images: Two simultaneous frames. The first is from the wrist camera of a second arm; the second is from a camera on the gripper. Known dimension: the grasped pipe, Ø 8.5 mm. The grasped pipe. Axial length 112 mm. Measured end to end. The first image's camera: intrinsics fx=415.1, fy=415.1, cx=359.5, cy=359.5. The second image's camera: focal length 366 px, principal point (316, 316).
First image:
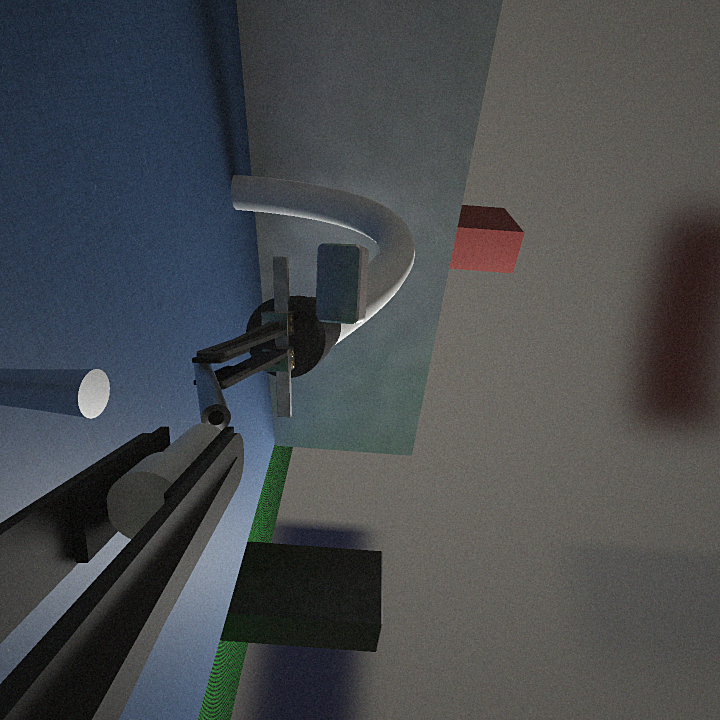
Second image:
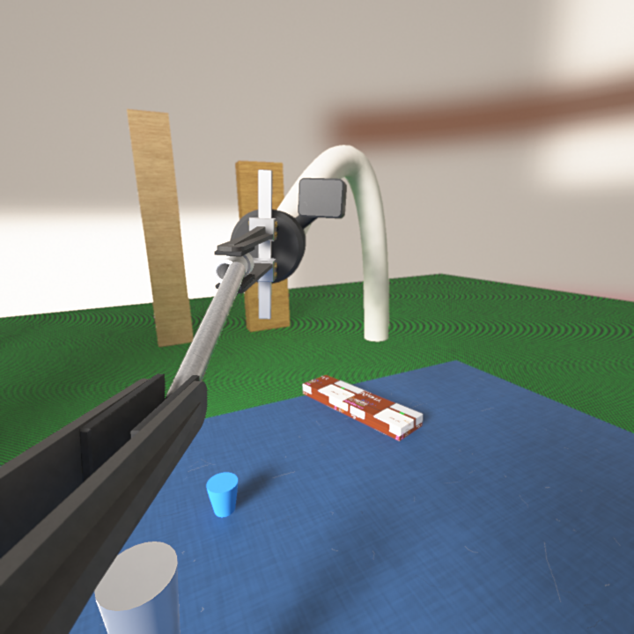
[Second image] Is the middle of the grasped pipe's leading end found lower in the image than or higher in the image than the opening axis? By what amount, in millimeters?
Higher, 2.1 mm
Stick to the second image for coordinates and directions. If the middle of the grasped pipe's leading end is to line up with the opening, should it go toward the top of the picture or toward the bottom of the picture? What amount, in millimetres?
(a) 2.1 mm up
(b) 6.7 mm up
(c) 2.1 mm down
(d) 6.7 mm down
c
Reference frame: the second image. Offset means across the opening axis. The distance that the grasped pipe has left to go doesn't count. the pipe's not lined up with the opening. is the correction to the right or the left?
to the left
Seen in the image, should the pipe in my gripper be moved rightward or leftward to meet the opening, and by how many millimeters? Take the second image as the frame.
Leftward, 6.8 mm
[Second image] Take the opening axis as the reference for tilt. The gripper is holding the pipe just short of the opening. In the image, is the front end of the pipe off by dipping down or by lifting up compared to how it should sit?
up
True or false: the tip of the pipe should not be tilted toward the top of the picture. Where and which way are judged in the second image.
True
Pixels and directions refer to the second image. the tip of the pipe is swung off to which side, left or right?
right
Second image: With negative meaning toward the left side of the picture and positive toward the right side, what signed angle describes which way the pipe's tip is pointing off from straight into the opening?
+2.0°
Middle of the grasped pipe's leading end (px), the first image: (216, 418)
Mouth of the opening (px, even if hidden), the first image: (205, 443)
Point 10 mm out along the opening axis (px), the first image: (216, 432)
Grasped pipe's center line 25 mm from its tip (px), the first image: (211, 399)
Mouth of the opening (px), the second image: (225, 272)
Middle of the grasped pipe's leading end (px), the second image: (237, 269)
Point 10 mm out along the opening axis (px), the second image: (220, 275)
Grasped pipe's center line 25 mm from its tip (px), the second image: (224, 297)
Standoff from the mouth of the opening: 3.3 mm
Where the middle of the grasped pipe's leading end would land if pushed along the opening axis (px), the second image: (238, 268)
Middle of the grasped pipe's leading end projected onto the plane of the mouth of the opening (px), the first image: (212, 421)
